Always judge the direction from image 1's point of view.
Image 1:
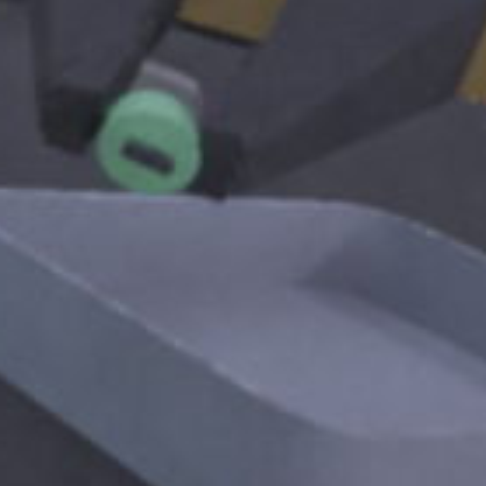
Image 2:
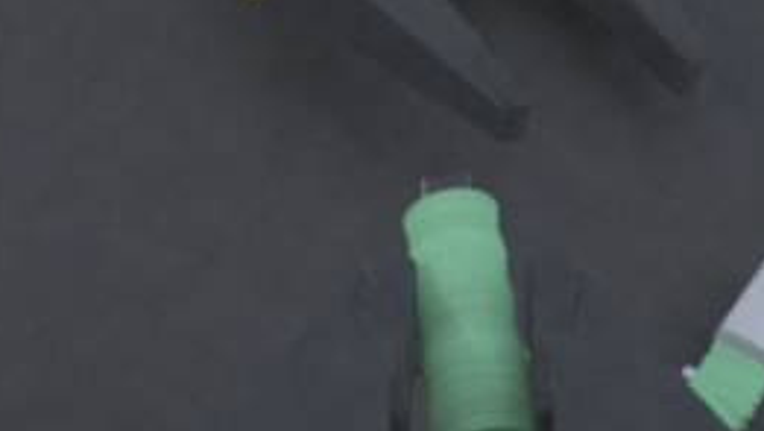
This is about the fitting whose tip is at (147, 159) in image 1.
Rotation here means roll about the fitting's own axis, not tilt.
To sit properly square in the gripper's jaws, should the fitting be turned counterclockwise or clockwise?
counterclockwise
